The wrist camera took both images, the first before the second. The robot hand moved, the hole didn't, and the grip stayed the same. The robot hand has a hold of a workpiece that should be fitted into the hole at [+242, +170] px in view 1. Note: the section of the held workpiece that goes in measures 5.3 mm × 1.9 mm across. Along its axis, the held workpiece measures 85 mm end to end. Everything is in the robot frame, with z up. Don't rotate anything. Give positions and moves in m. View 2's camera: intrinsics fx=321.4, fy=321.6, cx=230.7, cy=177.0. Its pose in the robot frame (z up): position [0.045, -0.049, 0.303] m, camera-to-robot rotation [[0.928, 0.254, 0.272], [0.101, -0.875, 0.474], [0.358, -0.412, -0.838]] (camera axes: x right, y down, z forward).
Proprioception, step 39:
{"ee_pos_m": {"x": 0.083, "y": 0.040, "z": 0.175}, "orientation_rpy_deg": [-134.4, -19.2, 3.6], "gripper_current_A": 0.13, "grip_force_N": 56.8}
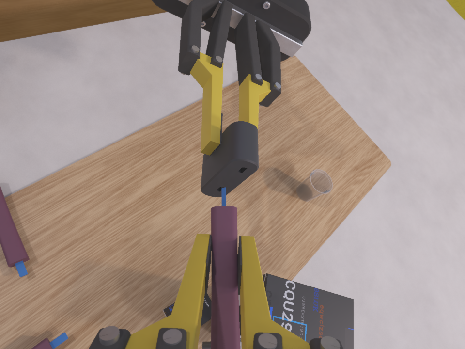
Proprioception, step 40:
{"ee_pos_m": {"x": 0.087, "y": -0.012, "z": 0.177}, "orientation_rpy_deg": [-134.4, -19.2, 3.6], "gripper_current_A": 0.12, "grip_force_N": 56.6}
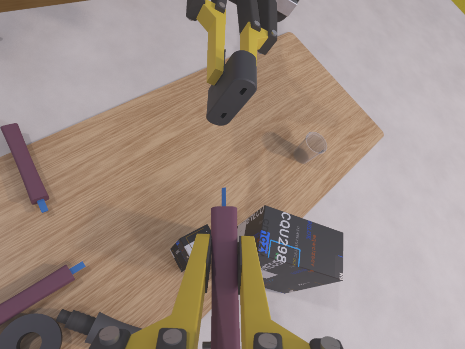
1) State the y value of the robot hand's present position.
-0.012 m
